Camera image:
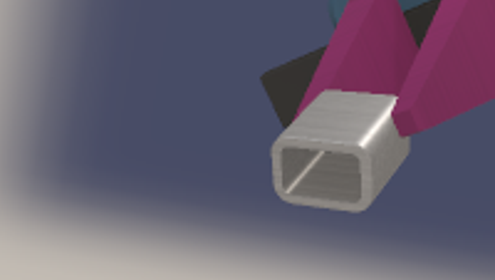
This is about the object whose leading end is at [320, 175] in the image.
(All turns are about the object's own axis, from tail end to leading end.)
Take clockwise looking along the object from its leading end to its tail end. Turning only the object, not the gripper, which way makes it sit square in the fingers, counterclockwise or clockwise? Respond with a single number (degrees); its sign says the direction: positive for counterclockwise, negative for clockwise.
25
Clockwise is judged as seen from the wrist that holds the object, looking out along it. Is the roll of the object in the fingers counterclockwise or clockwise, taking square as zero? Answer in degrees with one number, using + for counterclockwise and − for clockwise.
25
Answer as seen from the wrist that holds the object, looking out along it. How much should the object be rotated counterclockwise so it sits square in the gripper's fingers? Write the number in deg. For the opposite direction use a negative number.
-25
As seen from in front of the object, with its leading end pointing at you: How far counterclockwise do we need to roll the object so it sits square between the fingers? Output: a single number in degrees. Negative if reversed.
25
